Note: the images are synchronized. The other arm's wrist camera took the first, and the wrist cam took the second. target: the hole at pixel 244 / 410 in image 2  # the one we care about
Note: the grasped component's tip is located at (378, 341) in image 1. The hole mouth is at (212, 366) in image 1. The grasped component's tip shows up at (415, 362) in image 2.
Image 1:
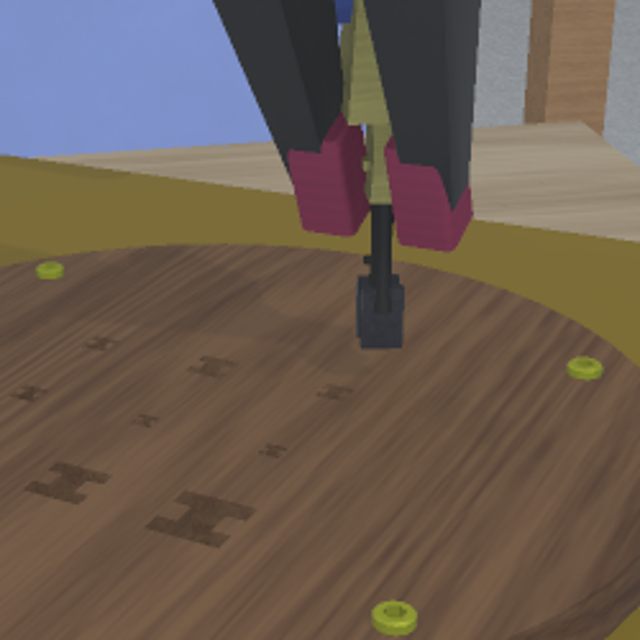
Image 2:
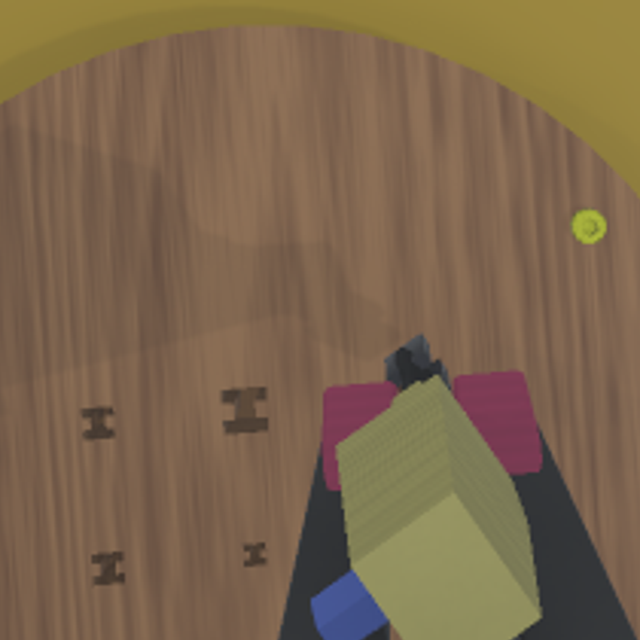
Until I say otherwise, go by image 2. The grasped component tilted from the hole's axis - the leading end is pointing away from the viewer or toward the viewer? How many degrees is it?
0°
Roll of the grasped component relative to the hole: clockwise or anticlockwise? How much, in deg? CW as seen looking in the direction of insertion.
31° anticlockwise
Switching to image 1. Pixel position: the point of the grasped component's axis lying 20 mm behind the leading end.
(382, 201)
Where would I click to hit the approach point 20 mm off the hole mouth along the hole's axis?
(209, 234)
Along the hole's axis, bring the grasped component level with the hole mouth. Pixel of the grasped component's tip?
(377, 380)
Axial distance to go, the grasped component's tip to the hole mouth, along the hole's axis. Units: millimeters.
5.9 mm
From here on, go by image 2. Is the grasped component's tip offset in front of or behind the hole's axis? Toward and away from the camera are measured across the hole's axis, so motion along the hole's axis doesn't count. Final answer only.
in front
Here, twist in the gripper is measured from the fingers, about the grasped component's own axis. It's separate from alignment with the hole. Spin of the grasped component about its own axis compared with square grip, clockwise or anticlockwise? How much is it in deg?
31° anticlockwise
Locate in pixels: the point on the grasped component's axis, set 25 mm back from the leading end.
(426, 440)
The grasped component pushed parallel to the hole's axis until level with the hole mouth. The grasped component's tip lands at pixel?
(413, 349)
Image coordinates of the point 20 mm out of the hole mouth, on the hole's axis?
(218, 475)
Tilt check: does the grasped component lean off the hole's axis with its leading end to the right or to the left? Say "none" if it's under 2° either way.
none
